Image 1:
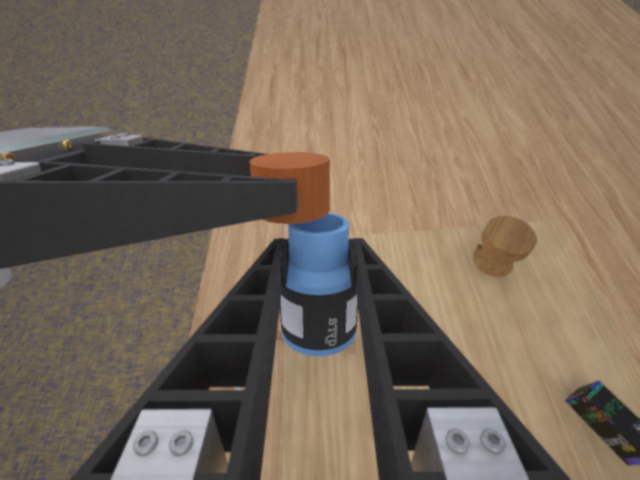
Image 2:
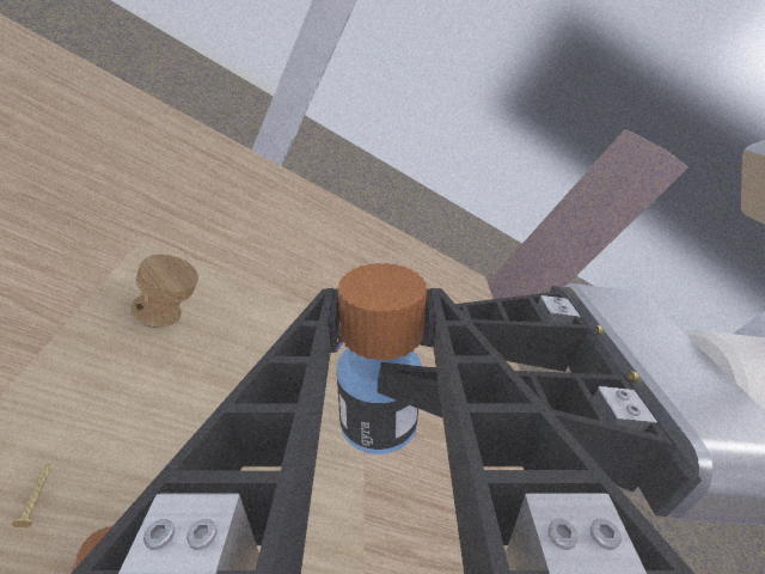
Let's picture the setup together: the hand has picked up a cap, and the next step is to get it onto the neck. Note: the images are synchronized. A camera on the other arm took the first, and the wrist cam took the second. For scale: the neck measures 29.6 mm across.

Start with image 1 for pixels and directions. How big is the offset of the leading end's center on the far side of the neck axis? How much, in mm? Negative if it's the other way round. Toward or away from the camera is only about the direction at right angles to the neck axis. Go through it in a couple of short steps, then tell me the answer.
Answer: Image 1: leading end at [292, 209], neck at [318, 222]
Image 2: leading end at [381, 331], neck at [379, 326]
Let g be the gap along the axis, d the offset away from image 1's camera, and s the offset to the right in image 1
s ≈ -12.2 mm
In image 1 it looks 5.8 mm out along the axis: 0.93 g + 0.37 d + 0.02 s = 5.8
In image 2 it looks 1.0 mm across the axis (right is positive): -1.0 d - 0.06 s = 1.0
Solving: g = 6.6 mm, d = -0.3 mm
Final answer: -0.3
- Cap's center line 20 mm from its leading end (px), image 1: [290, 167]
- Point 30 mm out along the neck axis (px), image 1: [318, 159]
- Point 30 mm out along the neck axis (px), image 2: [379, 270]
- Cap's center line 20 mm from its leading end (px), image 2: [382, 293]
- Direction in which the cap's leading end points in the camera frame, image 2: [-0.01, 0.84, 0.54]
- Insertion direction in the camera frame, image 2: [-0.01, 0.85, 0.53]
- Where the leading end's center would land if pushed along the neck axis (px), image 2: [381, 343]
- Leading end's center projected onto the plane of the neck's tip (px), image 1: [293, 222]
